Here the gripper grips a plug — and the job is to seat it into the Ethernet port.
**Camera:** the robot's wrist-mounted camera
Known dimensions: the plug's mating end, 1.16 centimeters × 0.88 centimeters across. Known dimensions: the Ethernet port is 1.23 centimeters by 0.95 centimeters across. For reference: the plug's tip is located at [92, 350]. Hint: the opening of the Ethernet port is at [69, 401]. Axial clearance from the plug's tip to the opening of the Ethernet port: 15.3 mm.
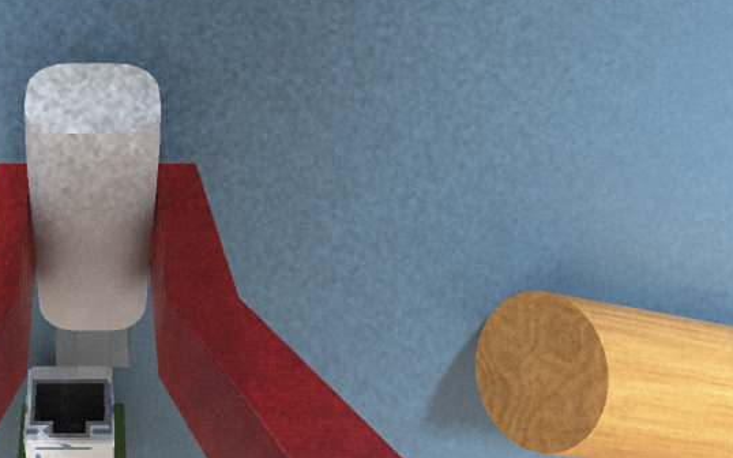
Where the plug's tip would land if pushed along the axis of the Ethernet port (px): [92, 398]
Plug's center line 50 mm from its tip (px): [92, 100]
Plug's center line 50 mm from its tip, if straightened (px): [92, 100]
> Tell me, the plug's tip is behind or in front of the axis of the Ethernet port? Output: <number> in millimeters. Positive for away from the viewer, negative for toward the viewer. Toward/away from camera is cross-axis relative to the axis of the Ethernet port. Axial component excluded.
+0.5
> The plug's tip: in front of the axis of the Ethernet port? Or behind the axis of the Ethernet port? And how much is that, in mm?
Behind, 0.5 mm
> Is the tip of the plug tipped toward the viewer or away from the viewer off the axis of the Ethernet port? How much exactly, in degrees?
0°
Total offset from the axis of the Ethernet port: 4.1 mm
